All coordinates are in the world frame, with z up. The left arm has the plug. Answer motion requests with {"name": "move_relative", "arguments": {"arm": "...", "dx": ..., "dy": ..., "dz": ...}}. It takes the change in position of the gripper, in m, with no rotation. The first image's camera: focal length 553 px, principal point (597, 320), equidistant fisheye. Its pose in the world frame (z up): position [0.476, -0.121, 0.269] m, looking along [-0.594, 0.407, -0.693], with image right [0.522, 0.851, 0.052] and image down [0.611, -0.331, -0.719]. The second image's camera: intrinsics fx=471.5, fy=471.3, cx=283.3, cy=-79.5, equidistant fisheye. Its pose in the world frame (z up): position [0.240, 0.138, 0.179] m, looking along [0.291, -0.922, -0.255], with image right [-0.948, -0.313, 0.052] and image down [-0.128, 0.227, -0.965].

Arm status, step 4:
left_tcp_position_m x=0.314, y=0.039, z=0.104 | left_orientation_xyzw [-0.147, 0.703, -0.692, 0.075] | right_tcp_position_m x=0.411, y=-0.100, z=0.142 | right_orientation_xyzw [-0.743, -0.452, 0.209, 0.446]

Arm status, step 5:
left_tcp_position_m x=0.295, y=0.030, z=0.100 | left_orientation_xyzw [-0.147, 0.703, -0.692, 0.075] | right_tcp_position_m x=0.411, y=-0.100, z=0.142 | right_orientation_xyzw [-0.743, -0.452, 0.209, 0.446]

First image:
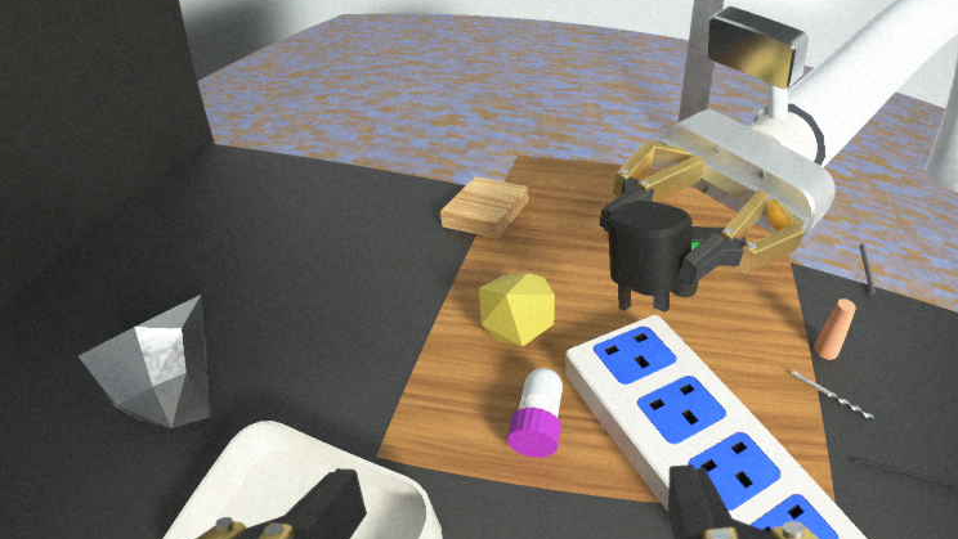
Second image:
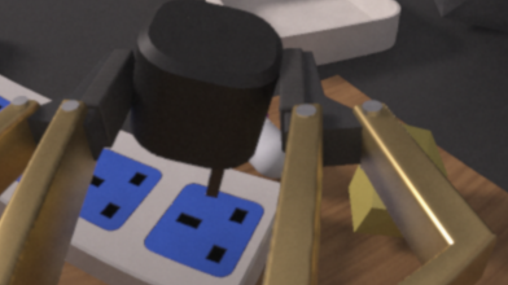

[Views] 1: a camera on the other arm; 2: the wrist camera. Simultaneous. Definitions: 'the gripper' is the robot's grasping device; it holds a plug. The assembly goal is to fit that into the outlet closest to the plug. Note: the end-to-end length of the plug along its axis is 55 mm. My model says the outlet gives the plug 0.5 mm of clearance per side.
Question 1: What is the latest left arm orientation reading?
[-0.147, 0.703, -0.692, 0.075]
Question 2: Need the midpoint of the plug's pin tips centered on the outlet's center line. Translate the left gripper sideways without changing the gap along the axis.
{"name": "move_relative", "arguments": {"arm": "left", "dx": -0.003, "dy": -0.004, "dz": 0.000}}
